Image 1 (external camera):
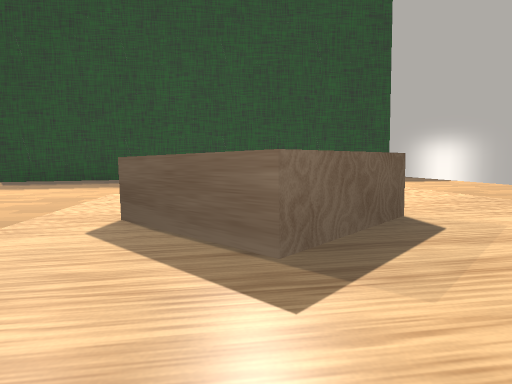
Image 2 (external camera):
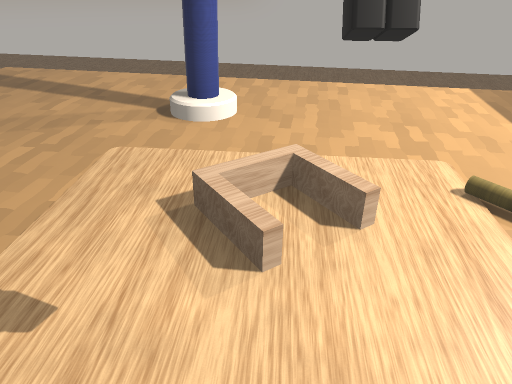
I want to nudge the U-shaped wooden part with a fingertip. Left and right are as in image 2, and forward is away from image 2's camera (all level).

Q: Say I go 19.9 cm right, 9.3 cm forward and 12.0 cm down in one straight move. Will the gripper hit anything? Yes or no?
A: No
